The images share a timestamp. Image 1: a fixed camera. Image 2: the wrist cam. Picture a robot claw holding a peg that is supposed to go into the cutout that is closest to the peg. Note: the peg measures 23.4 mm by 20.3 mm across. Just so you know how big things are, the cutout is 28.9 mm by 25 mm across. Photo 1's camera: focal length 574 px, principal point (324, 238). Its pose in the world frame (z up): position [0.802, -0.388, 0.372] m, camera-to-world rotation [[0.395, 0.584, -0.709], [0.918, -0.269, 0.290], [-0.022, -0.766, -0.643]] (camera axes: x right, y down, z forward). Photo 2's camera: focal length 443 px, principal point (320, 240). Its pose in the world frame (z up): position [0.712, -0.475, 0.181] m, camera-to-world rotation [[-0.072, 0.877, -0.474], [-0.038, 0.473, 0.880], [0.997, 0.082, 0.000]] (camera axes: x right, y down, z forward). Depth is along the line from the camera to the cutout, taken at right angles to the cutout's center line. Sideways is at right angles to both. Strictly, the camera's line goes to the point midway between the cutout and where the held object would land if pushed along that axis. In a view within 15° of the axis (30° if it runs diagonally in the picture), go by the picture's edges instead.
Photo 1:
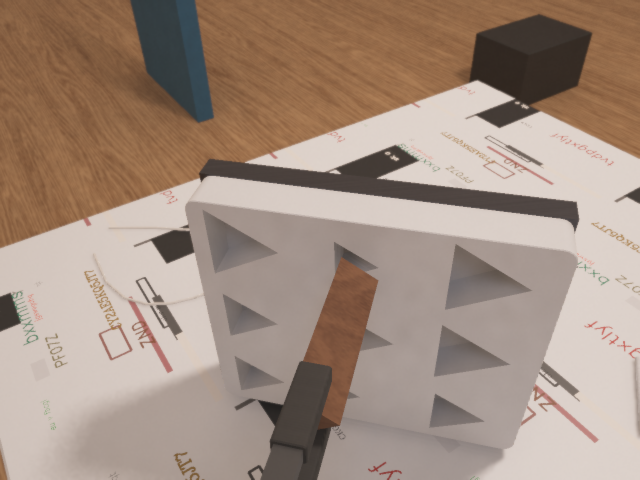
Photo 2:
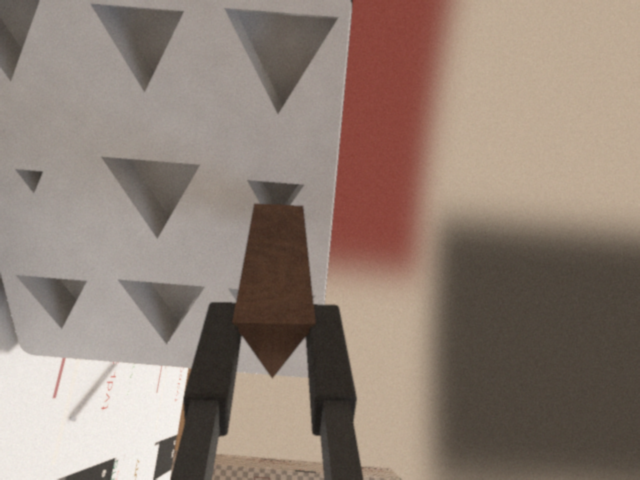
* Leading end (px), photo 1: (353, 276)
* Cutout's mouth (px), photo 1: (349, 263)
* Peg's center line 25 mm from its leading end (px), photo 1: (343, 306)
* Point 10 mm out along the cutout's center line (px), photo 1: (345, 275)
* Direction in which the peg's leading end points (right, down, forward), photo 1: [0.24, -0.54, 0.80]
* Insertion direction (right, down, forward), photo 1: [0.24, -0.63, 0.74]
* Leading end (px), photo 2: (278, 217)
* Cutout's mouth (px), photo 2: (275, 198)
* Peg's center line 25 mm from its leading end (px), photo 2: (277, 239)
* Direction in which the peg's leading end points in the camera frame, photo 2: [-0.07, -0.43, 0.90]
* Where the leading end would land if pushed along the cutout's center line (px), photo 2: (281, 208)
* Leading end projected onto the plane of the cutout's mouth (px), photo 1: (358, 260)
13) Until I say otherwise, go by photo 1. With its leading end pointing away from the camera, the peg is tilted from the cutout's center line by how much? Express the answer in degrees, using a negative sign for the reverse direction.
6
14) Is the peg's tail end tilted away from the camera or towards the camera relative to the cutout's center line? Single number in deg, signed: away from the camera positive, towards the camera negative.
-6
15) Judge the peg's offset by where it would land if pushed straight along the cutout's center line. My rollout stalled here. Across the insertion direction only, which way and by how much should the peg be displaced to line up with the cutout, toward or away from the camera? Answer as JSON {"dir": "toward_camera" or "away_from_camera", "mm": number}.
{"dir": "away_from_camera", "mm": 4.3}
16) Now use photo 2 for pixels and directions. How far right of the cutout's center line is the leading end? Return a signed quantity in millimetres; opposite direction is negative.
4.7
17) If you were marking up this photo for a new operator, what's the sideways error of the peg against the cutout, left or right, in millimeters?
Right, 4.7 mm
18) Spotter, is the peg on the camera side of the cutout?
No
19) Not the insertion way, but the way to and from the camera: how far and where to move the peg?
4.0 mm closer to the camera
